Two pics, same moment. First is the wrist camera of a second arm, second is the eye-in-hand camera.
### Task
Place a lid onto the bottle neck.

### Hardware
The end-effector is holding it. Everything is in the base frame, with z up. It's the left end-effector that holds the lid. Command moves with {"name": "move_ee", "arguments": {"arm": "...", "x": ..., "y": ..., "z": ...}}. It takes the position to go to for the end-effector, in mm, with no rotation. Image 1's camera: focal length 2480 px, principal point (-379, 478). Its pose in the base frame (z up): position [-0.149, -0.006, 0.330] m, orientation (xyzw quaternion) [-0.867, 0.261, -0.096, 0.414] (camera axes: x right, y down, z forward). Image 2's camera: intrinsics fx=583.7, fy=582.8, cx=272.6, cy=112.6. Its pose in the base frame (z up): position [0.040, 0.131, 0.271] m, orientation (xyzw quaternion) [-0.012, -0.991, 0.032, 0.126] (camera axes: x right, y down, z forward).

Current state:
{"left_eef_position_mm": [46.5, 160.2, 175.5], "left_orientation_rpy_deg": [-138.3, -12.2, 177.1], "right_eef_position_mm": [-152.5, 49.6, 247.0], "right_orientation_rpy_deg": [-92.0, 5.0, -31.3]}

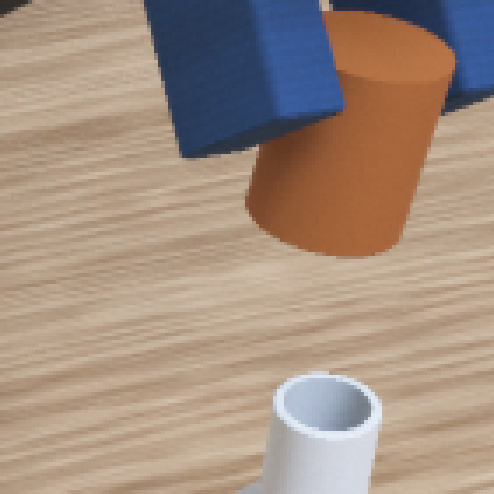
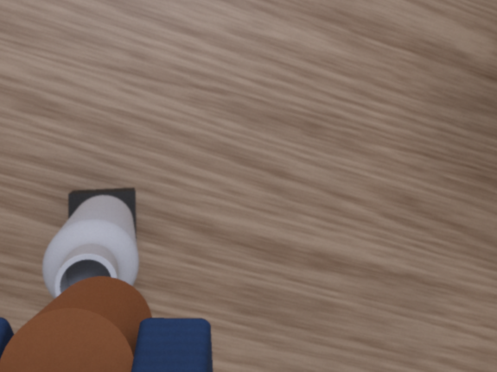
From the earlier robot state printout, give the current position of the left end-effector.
[46.5, 160.2, 175.5]
